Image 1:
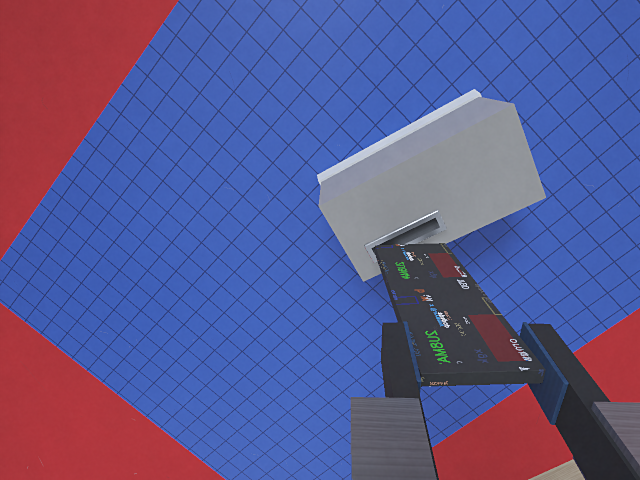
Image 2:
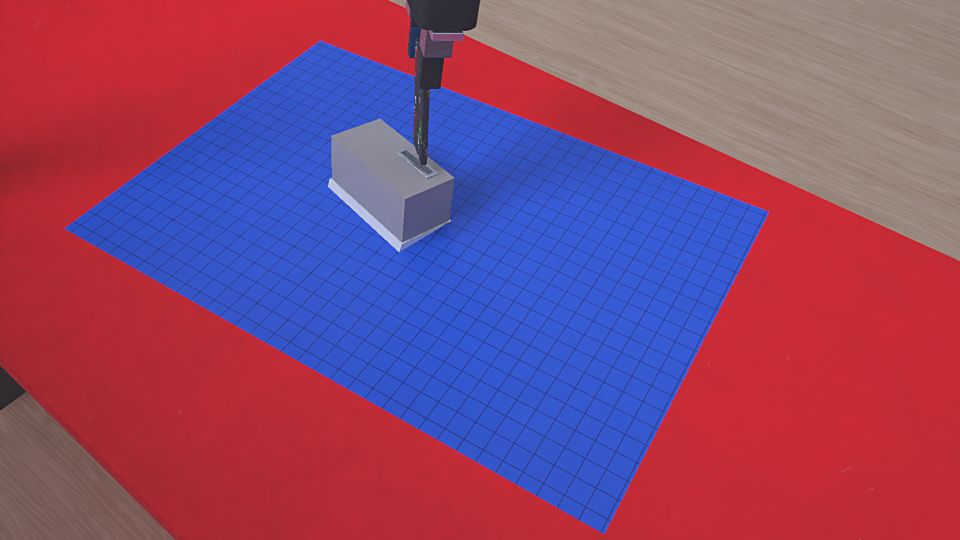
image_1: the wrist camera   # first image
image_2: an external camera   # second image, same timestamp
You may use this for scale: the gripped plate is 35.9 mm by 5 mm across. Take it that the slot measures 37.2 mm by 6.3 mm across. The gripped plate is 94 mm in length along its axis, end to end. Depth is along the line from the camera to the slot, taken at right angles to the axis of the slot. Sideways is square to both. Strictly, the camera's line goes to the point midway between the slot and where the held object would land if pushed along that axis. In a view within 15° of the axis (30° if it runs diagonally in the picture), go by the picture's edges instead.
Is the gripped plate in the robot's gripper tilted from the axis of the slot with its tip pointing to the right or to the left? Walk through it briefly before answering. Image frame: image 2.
Tip at [419, 152]
50 mm back along its center line: [421, 100]
If it were straight, that would be at [424, 101]
The difference has a component of 2.6 px to the left
At about 1.26 px/mm, that's 2.6 / 1.26 = 2.1 mm
Its rear end leans asin(2.1 / 50) = 2° that way, so its tip points to the right
=> Right

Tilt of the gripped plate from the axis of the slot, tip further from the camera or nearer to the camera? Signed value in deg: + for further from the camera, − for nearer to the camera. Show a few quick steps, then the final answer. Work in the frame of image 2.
Tip at [419, 152]
50 mm back along its center line: [421, 100]
If it were straight, that would be at [424, 101]
The difference has a component of 1.0 px further from the camera
At about 0.67 px/mm, that's 1.0 / 0.67 = 1.5 mm
Its rear end leans asin(1.5 / 50) = 2° that way, so its tip points nearer to the camera
=> -2

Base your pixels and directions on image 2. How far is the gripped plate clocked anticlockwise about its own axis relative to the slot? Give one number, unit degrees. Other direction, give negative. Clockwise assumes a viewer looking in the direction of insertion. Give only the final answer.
-28

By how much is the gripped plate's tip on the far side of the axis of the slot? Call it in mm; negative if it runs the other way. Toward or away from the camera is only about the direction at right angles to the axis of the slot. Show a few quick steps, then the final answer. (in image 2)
Image 2: tip at [419, 152], slot at [416, 162]
Image 1: tip at [409, 248], slot at [405, 238]
Let g be the gap along the axis, d the offset away from image 2's camera, and s the offset to the right in image 2
s ≈ 1.9 mm
In image 2 it looks 7.7 mm out along the axis: 0.81 g + 0.59 d = 7.7
In image 1 it looks 0.1 mm across the axis (right is positive): 0.8 d - 0.6 s = 0.1
Solving: g = 8.4 mm, d = 1.5 mm
=> 1.5
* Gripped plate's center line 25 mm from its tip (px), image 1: [422, 270]
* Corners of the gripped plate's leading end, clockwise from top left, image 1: [375, 245], [445, 242], [444, 251], [374, 254]
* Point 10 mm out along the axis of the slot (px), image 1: [408, 245]
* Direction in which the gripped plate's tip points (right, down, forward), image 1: [-0.01, -0.38, 0.92]
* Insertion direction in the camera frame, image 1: [0.03, -0.41, 0.91]
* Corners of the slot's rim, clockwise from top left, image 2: [400, 152], [406, 149], [433, 172], [427, 174]
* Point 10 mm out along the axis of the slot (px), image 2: [417, 152]
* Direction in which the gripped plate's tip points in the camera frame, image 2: [-0.08, 0.75, 0.66]
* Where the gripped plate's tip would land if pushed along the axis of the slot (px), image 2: [419, 161]
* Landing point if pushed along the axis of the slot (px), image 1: [406, 241]

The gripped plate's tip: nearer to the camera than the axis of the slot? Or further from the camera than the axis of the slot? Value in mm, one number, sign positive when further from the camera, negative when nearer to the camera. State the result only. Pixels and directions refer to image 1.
2.4

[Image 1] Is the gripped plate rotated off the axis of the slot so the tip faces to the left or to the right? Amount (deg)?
Left, 3°

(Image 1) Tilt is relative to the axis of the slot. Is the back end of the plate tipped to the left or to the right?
right
